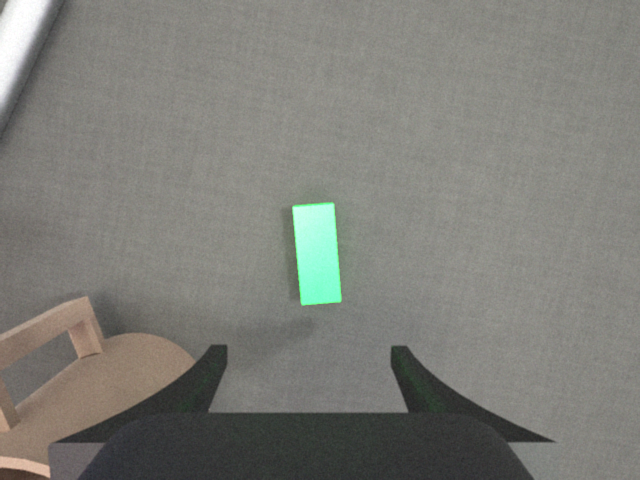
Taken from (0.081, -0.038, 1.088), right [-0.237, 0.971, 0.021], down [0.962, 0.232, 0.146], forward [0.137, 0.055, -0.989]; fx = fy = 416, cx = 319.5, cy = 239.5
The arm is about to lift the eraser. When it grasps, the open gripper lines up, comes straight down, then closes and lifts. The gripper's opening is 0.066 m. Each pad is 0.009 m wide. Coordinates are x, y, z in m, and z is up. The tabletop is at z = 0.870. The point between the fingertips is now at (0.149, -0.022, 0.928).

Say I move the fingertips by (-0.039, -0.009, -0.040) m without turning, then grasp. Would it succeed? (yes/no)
no
